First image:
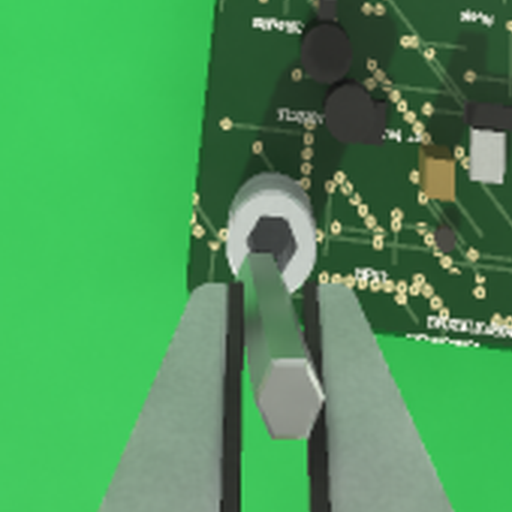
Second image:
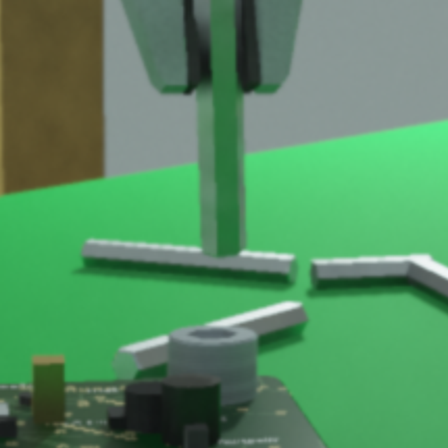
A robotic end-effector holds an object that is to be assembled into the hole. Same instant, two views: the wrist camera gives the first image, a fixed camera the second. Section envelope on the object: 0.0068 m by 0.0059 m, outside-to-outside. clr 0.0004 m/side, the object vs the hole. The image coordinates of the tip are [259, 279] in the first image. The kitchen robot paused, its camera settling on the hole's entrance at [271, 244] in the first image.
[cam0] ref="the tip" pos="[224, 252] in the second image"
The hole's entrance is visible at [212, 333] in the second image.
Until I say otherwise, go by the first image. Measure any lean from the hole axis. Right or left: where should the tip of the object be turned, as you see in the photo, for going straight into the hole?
right
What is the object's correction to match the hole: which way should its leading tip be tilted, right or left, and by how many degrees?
Right, 3 degrees
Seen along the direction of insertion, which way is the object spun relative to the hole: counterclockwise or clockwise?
It's spun counterclockwise.
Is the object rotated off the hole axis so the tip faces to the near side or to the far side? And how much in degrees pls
far side, 7°
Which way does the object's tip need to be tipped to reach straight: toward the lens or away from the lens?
Toward the lens, by 7°.
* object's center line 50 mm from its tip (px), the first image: [287, 391]
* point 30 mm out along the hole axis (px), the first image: [273, 328]
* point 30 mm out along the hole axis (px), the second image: [213, 131]
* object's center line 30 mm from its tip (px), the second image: [218, 51]
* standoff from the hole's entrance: 0.0120 m
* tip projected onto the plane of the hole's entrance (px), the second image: [223, 332]
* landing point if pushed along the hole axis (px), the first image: [259, 249]
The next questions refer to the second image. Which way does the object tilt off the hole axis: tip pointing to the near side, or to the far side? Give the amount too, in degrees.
far side, 7°
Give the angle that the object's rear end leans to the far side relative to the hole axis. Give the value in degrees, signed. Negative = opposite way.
-7
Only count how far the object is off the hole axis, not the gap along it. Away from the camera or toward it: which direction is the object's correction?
Toward the camera.
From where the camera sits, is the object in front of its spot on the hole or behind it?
behind
